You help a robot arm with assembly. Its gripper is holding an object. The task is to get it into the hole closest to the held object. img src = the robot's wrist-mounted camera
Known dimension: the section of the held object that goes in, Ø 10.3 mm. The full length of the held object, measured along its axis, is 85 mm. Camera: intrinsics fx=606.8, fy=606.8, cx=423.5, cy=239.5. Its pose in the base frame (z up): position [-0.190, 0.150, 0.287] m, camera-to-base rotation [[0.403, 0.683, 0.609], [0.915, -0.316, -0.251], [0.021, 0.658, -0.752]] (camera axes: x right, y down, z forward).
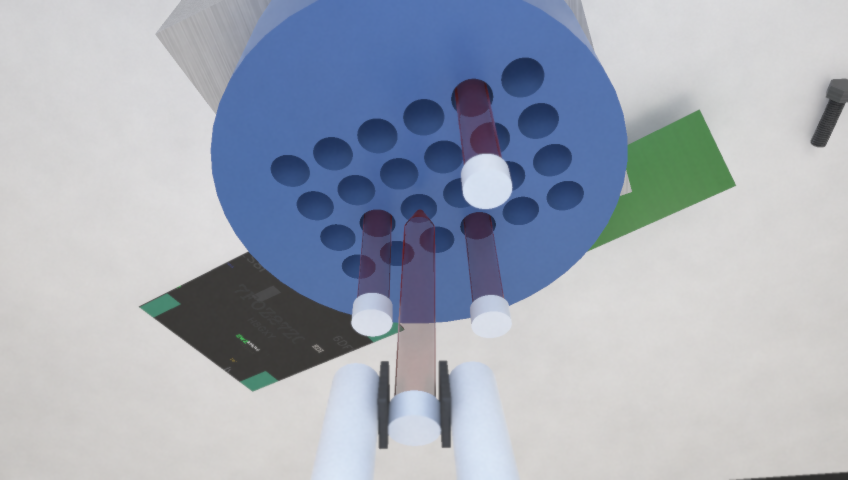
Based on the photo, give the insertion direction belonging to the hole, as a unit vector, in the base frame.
[0.00, 0.00, -1.00]

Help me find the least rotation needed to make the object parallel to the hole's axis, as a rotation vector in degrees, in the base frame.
[-1, 3, 0]

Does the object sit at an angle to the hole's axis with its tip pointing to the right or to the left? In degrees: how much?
2 degrees right

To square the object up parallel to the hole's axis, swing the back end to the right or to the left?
Right

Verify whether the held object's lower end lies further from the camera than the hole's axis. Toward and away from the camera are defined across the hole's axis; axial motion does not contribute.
No

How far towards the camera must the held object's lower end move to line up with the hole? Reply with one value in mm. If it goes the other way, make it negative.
-4.2

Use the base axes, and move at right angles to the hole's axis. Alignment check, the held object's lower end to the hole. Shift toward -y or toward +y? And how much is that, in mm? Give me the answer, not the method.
2.0 mm -y

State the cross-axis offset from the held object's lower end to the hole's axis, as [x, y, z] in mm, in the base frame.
[3.7, -2.0, 0.0]

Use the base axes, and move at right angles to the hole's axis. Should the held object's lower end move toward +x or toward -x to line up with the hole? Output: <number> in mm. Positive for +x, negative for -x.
3.7

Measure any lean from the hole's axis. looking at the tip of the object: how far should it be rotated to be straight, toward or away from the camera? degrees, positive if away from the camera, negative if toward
-2°

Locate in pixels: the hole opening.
(418,208)

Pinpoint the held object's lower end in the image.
(419,212)

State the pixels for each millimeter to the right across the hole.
2.8

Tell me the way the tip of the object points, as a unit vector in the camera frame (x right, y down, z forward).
[0.01, -0.63, 0.78]

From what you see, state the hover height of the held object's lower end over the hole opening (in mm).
7.5

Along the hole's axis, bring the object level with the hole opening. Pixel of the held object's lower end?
(419,199)

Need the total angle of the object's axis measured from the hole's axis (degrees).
3
